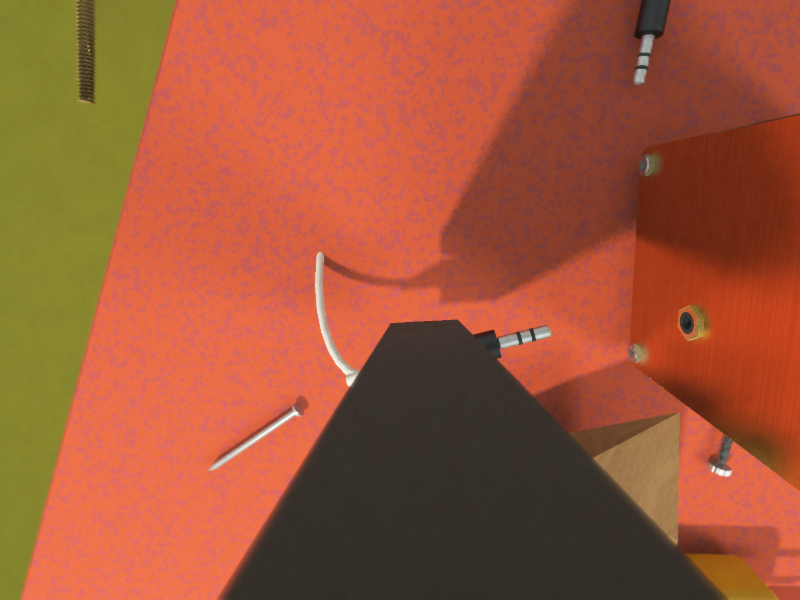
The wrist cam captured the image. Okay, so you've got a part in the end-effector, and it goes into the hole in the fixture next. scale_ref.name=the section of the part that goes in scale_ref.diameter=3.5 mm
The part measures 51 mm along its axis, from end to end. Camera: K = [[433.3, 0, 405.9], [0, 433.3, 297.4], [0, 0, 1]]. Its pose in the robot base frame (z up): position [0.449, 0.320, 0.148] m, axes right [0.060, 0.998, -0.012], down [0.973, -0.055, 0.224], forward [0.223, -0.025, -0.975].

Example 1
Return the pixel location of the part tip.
(549, 330)
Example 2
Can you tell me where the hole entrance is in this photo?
(686, 323)
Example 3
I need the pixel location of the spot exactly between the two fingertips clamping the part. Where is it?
(425, 354)
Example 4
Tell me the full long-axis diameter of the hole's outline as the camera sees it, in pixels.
14
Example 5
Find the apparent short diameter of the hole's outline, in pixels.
9
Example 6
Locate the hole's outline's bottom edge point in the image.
(687, 330)
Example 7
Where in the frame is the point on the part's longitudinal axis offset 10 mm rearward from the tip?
(512, 339)
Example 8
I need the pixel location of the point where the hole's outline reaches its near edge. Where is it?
(691, 322)
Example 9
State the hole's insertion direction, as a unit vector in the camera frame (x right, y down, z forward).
[1.00, -0.06, -0.03]
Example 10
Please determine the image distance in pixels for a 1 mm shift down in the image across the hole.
3.8
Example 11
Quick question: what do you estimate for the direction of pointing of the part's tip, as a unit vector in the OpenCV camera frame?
[0.96, -0.26, -0.12]
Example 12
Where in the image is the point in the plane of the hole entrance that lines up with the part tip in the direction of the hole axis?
(686, 323)
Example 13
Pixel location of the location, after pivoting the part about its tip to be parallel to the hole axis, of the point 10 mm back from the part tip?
(511, 332)
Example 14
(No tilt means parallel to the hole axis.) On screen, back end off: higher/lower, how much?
Lower, 11°
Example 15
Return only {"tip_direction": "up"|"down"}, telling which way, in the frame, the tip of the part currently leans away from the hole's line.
{"tip_direction": "up"}
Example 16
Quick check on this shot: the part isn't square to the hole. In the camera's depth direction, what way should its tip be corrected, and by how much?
Away from the camera, 7°
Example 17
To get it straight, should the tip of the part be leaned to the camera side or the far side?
Lean it 7° to the far side.
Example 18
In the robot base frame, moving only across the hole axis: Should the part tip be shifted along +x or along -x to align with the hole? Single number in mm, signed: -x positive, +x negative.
0.0
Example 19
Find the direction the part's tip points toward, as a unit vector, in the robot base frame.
[-0.22, 0.97, 0.05]
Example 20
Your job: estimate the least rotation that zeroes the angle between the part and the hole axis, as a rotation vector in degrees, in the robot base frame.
[-3, 0, -13]
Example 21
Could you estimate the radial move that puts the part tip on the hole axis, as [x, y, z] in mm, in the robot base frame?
[0.0, 0.0, 0.0]
